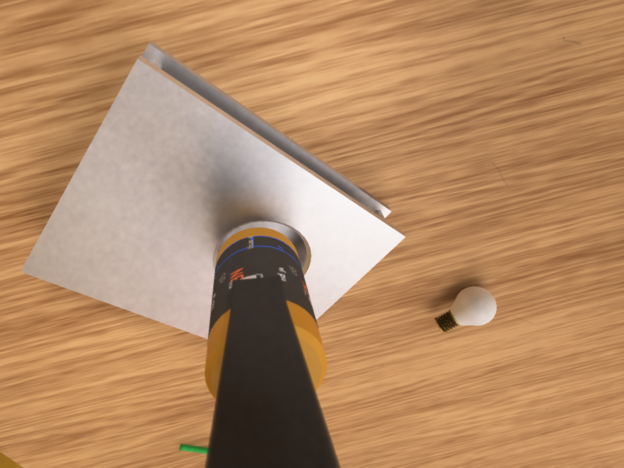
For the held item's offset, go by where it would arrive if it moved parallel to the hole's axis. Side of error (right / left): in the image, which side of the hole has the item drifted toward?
Left

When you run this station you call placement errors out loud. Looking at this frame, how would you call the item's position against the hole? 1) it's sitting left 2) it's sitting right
1

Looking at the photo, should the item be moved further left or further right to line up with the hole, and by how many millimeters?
Further right, 2 mm

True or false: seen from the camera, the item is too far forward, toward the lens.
True

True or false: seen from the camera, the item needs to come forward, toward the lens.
False

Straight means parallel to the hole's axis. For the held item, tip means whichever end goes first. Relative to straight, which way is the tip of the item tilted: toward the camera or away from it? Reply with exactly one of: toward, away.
away
